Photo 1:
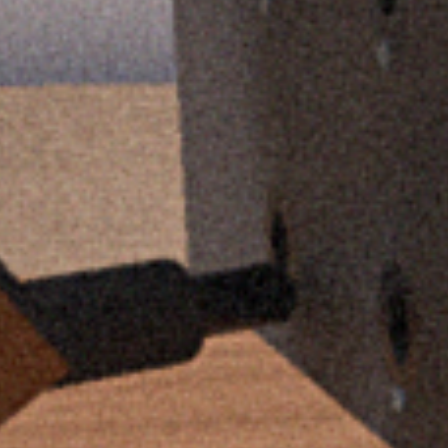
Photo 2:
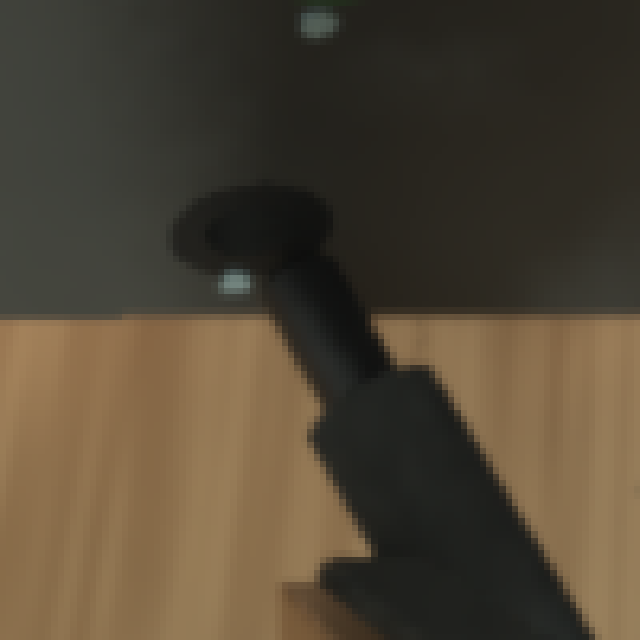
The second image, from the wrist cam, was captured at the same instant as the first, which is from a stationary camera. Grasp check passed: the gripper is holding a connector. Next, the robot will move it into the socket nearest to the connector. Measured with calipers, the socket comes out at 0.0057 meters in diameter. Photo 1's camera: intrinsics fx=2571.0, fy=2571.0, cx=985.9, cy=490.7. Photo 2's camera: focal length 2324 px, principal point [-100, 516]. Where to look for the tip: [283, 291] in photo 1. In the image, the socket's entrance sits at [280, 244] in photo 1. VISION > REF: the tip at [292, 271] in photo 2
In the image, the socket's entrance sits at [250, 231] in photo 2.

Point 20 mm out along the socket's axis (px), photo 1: [42, 261]

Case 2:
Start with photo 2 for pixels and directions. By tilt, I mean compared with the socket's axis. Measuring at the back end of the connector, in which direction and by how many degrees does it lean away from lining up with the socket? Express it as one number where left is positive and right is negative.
-21°

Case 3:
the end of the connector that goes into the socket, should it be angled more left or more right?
right
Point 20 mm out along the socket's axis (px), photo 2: [284, 509]
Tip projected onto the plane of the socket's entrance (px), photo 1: [292, 290]
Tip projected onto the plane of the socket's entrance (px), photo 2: [290, 260]
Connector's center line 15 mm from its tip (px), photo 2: [402, 459]
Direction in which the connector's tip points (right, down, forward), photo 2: [-0.39, -0.83, 0.40]

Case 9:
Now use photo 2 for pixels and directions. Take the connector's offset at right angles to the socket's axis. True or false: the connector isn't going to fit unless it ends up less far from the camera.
True

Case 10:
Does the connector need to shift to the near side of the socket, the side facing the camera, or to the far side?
near
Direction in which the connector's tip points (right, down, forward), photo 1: [0.63, -0.21, 0.75]
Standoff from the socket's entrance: 0.8 mm
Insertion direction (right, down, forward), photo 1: [0.87, -0.12, 0.49]

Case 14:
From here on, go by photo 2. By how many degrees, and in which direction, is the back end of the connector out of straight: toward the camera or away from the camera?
5°, away from the camera

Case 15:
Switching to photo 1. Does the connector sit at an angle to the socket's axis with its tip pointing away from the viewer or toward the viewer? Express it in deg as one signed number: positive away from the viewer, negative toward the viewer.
21

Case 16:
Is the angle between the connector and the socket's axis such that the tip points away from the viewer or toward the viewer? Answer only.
Away

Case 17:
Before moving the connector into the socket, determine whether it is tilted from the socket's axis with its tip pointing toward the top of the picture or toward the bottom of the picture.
Up

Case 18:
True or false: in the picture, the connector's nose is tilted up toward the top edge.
True
